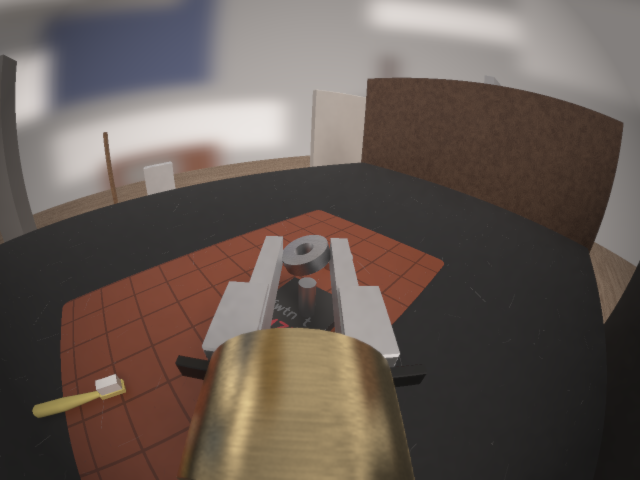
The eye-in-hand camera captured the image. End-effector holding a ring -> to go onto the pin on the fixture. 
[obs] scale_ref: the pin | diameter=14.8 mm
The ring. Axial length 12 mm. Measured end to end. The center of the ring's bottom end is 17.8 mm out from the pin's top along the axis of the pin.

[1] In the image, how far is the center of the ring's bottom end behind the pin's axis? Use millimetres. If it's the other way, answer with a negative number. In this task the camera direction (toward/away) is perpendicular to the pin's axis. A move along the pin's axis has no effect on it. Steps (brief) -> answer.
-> Lower end at [308, 259], pin at [307, 282]
Gap along the axis ≈ 17.8 mm
Pushed straight on, it lands at [307, 277]
Its miss has a component of 5.2 px away from the viewer
Scale that way ≈ 0.71 px/mm
Offset = 5.2 / 0.71 = 7.3 mm
Answer: 7.3

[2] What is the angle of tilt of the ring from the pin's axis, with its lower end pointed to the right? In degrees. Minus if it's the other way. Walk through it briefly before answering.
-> Lower end at [308, 259]
10 mm back along its center line: [304, 250]
If it were straight, that would be at [308, 249]
The difference has a component of 4.1 px to the left
At about 1.25 px/mm, that's 4.1 / 1.25 = 3.3 mm
Its back end leans asin(3.3 / 10) = 19° that way, so its lower end points to the right
Answer: 19
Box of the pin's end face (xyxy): [298, 277, 316, 288]
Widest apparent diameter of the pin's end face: 18 px
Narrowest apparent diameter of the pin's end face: 11 px
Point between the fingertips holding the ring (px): [306, 248]
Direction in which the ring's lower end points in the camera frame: [0.29, 0.81, 0.51]
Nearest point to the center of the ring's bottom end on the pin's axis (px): [307, 264]
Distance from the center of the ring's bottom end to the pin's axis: 7.3 mm
